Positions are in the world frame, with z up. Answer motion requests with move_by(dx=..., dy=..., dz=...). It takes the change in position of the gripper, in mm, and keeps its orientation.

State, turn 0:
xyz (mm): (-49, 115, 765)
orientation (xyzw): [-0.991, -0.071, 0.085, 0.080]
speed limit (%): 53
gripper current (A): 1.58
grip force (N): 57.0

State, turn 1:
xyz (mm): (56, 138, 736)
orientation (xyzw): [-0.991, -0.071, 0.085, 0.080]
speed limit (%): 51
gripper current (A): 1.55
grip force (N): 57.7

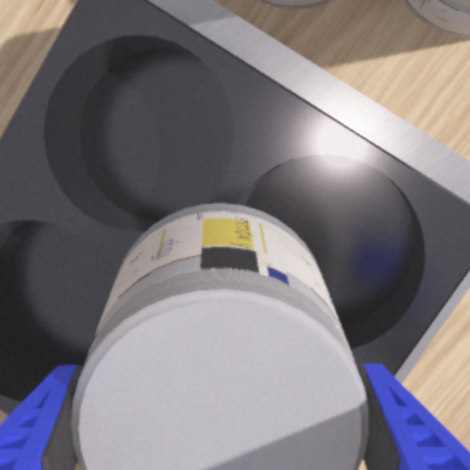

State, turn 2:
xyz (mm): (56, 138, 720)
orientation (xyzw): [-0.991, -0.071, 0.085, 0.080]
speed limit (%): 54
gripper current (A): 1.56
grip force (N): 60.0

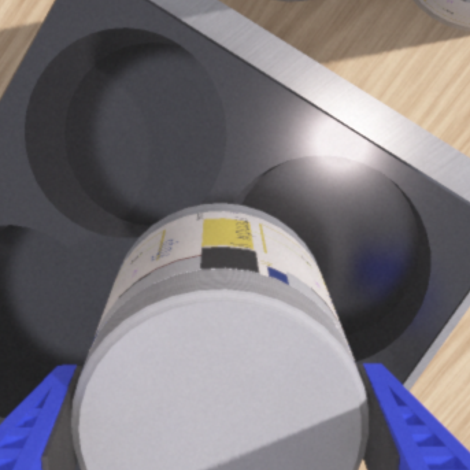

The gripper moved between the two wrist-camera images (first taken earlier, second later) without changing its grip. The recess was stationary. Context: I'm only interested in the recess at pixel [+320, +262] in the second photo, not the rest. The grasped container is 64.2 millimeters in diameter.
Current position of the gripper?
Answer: (56, 138, 720)

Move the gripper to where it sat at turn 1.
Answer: move_by(dx=0, dy=0, dz=16)

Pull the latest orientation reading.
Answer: [-0.991, -0.071, 0.085, 0.080]

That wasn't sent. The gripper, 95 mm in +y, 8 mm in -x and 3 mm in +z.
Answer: move_by(dx=-8, dy=95, dz=3)
